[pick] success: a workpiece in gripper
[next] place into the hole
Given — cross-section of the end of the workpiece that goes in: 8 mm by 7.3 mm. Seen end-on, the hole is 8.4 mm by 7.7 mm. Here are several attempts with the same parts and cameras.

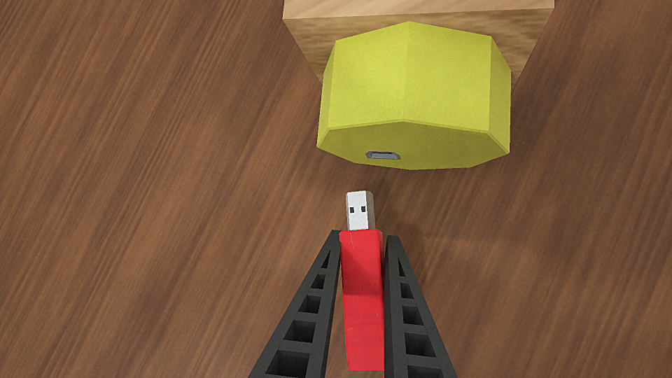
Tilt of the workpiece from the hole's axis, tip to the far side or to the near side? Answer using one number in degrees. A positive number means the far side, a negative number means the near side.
1

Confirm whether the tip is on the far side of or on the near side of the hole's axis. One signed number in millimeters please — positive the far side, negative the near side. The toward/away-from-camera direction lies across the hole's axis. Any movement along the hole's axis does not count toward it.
3.4

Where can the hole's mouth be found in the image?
[382, 155]

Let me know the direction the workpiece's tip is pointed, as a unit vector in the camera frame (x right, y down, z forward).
[-0.06, -0.98, 0.20]

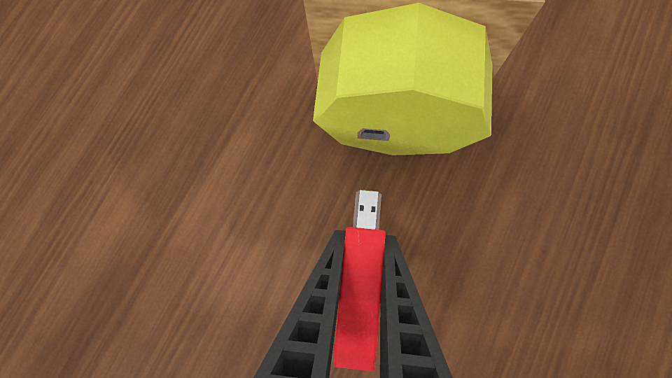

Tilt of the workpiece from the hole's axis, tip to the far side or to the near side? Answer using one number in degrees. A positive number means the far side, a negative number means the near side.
0

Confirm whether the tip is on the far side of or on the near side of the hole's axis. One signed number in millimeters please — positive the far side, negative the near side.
0.0

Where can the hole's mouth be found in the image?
[373, 134]

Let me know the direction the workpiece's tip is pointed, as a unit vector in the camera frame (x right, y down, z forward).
[0.10, -0.97, 0.23]

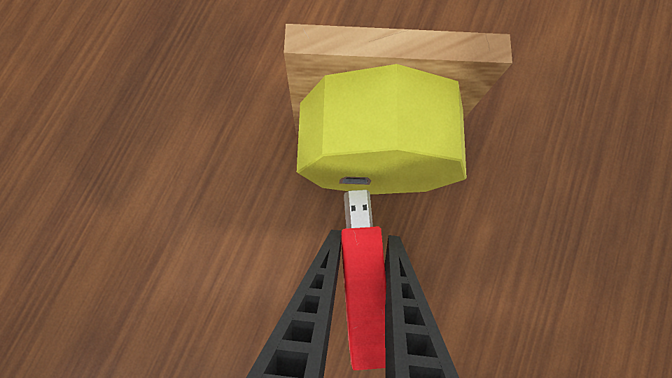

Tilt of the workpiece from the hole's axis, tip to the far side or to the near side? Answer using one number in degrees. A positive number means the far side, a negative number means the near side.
1

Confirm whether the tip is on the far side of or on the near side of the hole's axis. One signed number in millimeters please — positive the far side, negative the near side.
-7.1

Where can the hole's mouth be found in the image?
[355, 180]

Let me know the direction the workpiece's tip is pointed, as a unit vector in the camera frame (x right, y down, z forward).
[-0.07, -0.96, 0.26]

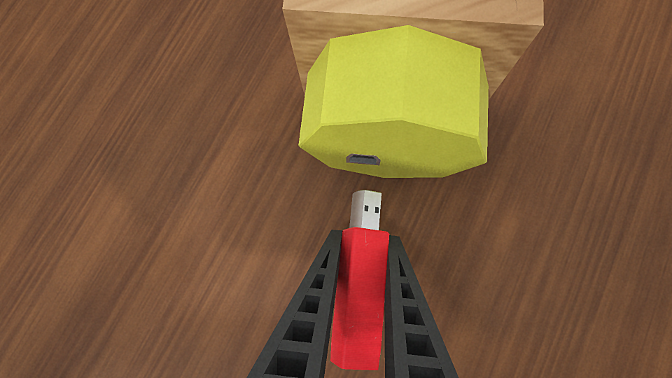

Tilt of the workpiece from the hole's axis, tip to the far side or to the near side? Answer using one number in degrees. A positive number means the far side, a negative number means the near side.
0

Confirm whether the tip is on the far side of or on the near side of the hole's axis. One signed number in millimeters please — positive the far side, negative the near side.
5.2

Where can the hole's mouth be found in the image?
[363, 159]

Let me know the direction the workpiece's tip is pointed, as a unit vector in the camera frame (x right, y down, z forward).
[0.10, -0.97, 0.23]

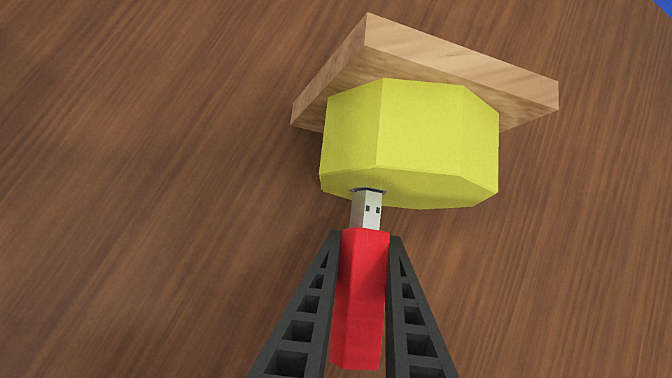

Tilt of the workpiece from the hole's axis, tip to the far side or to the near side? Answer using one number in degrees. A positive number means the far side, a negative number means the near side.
0

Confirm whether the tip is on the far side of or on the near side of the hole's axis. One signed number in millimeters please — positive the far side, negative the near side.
0.0

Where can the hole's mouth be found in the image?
[369, 191]

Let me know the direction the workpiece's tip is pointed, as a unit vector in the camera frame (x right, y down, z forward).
[0.11, -0.97, 0.24]

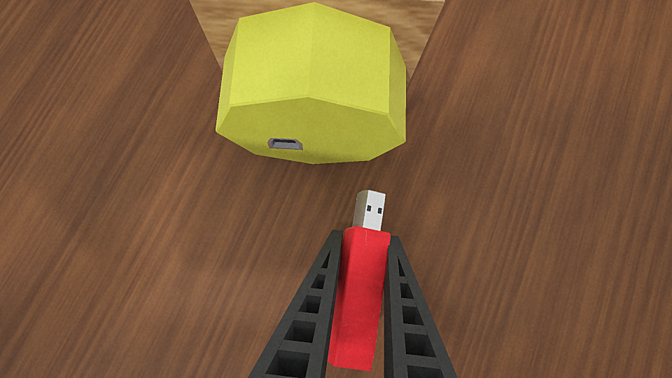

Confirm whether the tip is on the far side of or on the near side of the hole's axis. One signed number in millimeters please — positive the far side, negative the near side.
7.7

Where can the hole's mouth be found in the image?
[284, 143]

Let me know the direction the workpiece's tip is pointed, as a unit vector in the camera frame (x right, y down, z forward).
[0.17, -0.96, 0.24]

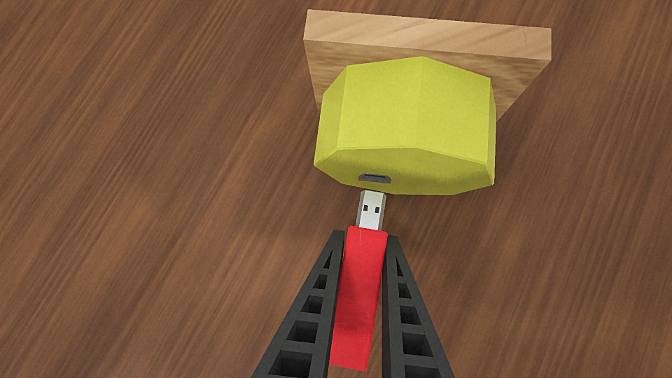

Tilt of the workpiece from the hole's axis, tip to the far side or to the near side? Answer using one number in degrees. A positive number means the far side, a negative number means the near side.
0

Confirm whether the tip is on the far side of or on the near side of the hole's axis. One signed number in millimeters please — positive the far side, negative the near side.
-1.5

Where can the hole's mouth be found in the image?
[374, 178]

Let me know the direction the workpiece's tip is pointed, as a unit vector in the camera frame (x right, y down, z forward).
[0.18, -0.96, 0.23]

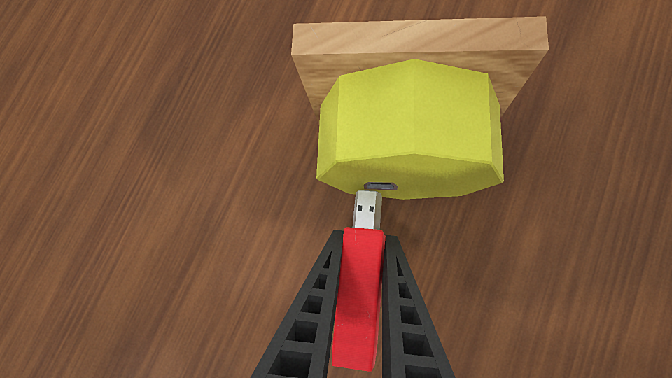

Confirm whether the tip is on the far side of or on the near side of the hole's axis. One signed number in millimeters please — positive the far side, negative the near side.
0.3

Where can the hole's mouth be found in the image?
[380, 185]

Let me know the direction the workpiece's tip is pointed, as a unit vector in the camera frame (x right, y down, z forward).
[0.10, -0.97, 0.23]
